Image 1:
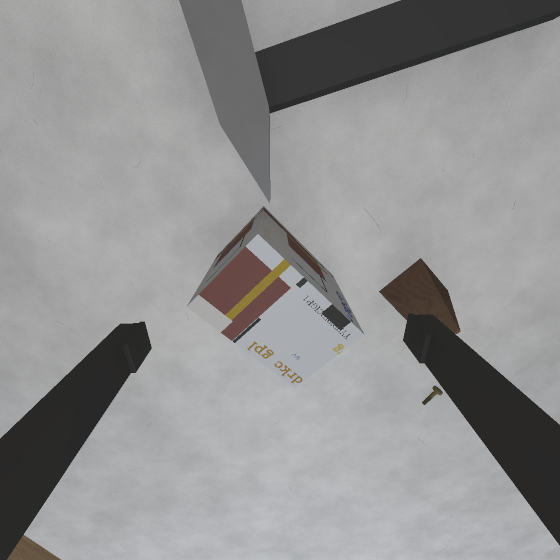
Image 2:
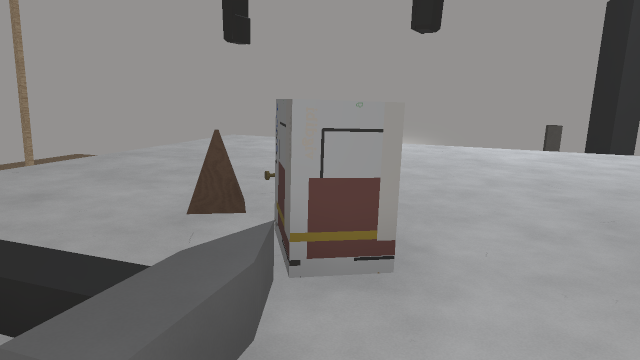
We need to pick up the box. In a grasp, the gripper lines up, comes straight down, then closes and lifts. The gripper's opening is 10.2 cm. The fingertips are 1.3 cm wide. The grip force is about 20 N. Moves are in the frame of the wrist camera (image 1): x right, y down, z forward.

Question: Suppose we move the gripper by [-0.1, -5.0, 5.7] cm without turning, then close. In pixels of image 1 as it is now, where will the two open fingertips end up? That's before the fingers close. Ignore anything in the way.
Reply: [193, 233] and [358, 229]

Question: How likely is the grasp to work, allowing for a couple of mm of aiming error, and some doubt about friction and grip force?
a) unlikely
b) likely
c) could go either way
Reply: a
